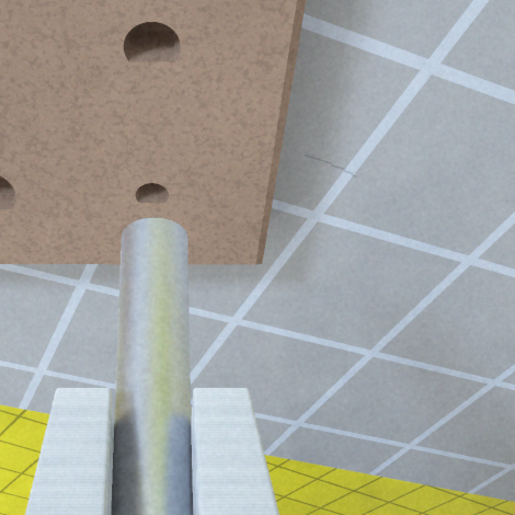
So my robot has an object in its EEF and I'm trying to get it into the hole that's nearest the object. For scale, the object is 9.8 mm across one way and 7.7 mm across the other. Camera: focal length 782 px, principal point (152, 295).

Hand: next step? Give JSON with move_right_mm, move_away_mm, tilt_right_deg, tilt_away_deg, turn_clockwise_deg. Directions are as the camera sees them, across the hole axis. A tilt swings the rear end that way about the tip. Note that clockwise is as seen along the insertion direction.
{"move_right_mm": -0.6, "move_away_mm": -2.3, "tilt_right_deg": 0, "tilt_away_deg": -6, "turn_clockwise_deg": 0}
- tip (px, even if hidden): (154, 235)
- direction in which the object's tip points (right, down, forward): [0.01, -0.84, 0.54]
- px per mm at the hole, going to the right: 5.5
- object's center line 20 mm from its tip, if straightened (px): (154, 346)
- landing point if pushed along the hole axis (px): (155, 58)
